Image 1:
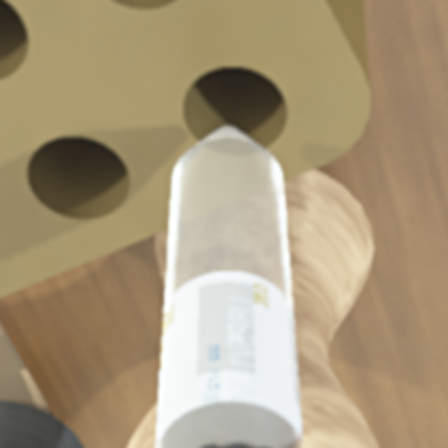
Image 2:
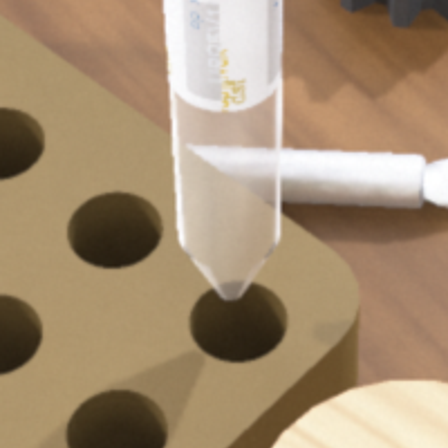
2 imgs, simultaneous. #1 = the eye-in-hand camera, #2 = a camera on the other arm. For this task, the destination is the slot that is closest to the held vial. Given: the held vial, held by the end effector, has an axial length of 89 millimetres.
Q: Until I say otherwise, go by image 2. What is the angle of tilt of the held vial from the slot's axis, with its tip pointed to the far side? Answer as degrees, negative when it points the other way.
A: -4
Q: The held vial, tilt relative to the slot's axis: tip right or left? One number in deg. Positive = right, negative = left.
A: -2
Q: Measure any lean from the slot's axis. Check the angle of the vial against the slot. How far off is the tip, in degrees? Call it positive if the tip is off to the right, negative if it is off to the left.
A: -2°
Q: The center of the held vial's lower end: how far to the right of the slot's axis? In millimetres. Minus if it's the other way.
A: -0.8
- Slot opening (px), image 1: [235, 112]
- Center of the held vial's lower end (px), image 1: [227, 138]
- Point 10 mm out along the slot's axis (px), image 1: [232, 148]
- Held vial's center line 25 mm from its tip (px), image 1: [228, 233]
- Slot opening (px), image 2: [238, 321]
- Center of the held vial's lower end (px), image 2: [230, 290]
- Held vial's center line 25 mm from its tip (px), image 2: [227, 173]
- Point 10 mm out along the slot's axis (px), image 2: [235, 282]
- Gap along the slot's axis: 7.9 mm
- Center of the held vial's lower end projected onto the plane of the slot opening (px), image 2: [233, 320]
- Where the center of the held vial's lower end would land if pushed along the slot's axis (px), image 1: [230, 109]
